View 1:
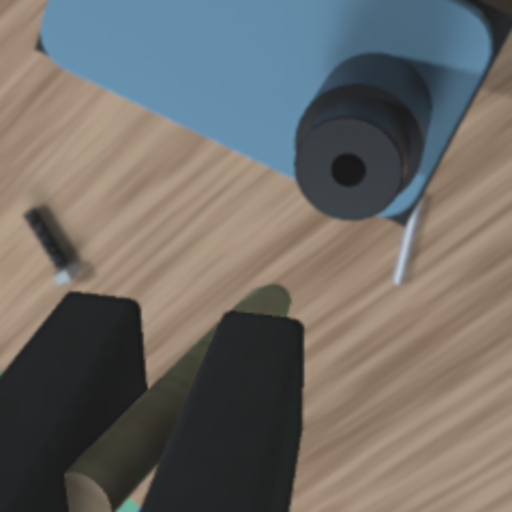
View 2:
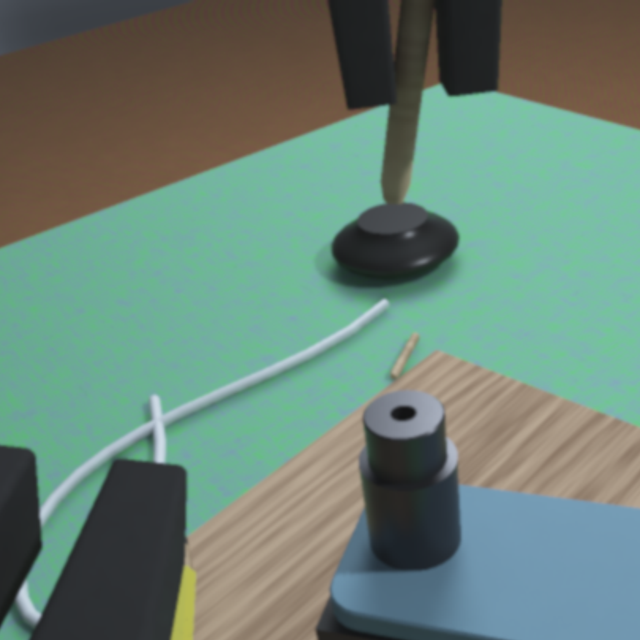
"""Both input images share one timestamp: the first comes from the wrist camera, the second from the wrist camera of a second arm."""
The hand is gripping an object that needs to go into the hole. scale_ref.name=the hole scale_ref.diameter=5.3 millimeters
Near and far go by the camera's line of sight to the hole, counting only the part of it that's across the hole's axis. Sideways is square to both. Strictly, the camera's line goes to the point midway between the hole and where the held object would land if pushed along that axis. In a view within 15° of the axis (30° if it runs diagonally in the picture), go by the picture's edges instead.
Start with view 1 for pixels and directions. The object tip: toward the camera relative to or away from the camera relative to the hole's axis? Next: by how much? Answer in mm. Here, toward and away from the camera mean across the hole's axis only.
toward, 0.3 mm
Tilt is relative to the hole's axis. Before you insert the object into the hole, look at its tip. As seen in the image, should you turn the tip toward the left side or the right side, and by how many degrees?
The left side, 11 degrees
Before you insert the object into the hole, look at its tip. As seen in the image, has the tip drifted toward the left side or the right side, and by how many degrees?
The right side, 11 degrees
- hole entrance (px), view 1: [348, 170]
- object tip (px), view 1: [276, 298]
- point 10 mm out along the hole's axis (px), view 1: [338, 193]
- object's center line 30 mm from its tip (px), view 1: [139, 439]
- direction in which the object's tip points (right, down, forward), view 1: [0.21, -0.37, 0.90]
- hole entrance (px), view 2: [403, 413]
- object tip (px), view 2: [393, 200]
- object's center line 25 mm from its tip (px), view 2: [412, 43]
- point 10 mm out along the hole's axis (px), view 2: [399, 371]
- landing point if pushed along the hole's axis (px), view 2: [412, 414]
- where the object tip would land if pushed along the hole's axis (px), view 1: [337, 163]
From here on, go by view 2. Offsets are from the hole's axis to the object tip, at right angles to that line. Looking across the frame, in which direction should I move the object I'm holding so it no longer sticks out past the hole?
To the left.
